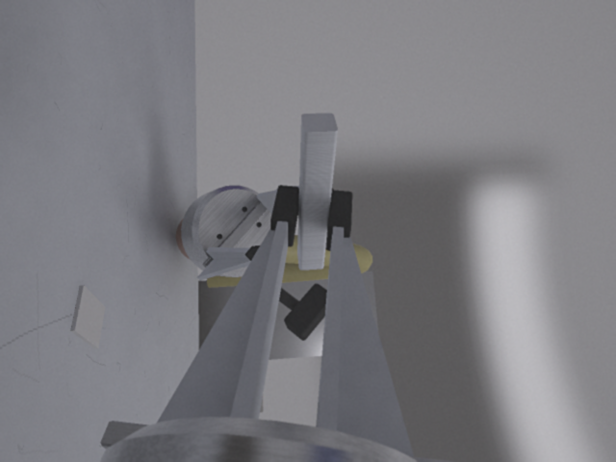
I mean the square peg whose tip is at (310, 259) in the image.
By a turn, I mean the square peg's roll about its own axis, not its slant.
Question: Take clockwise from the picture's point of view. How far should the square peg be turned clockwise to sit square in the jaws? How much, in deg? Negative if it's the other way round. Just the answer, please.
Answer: +12
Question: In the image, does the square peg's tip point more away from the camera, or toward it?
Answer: away
